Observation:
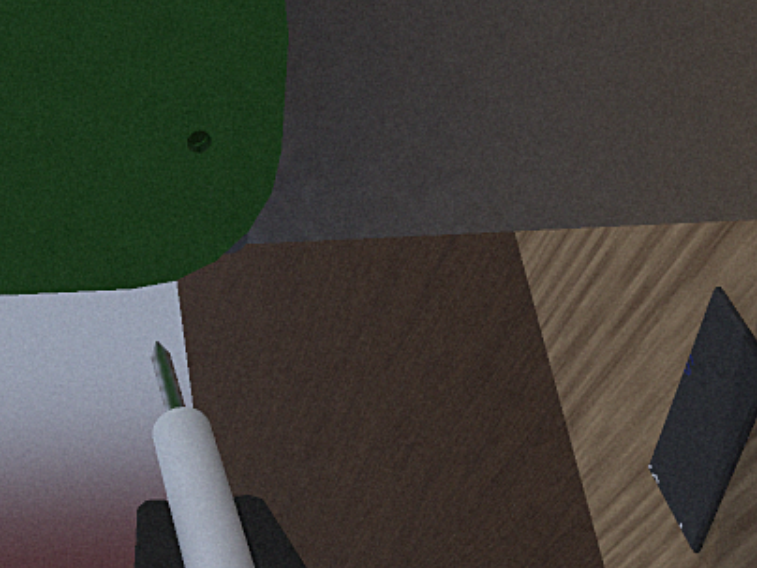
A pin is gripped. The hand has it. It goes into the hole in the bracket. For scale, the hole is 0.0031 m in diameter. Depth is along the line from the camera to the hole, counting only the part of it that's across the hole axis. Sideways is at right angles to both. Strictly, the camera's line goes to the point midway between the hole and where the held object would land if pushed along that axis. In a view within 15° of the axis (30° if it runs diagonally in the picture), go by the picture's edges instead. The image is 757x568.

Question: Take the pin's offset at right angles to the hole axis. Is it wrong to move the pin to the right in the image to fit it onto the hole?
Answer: No
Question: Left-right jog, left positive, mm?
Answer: -13 mm
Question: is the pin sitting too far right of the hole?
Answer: no
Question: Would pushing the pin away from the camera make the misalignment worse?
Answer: Yes
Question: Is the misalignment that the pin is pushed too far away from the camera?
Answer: Yes
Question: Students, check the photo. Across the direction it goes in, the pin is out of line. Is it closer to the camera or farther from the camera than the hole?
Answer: Farther
